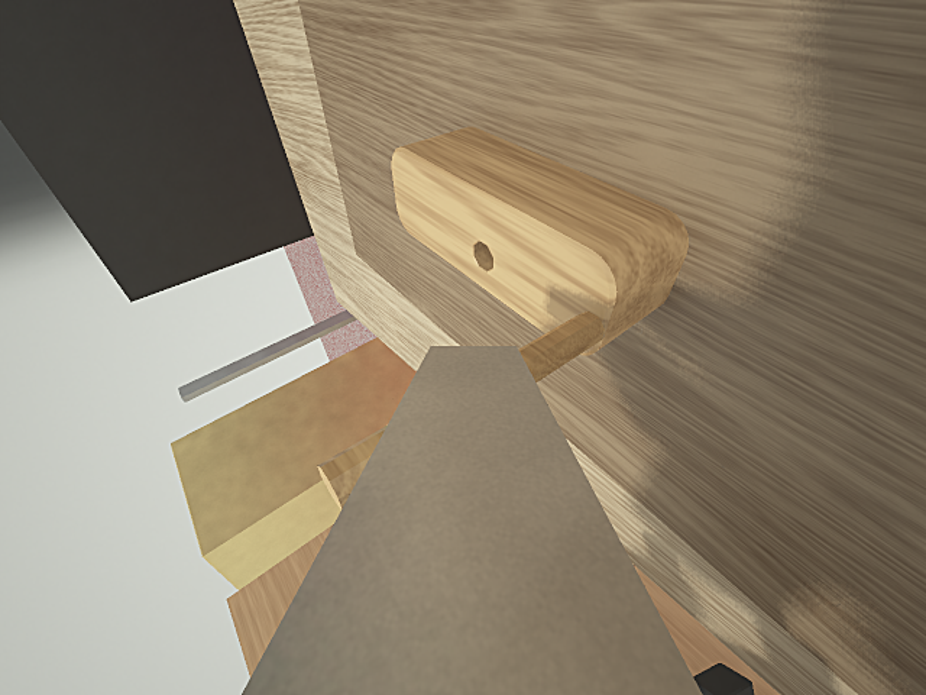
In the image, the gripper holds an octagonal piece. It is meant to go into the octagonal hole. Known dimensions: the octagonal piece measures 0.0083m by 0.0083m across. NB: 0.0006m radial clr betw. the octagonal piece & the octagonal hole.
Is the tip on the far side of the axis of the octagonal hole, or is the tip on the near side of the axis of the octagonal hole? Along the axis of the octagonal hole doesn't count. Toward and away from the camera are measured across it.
near side

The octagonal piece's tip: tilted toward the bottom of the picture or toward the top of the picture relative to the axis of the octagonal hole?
down

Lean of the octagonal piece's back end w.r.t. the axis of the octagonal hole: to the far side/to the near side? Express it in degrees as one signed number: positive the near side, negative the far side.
3.2

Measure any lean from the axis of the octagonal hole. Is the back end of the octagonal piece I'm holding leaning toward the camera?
Yes.
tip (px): [590, 327]
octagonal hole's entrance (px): [482, 256]
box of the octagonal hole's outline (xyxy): [472, 241, 492, 271]
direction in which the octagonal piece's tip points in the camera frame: [0.77, -0.41, 0.48]
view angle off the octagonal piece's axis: 45.0 deg

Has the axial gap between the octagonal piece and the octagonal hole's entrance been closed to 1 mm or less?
yes
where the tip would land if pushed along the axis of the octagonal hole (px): [591, 326]
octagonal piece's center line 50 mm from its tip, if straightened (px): [435, 430]
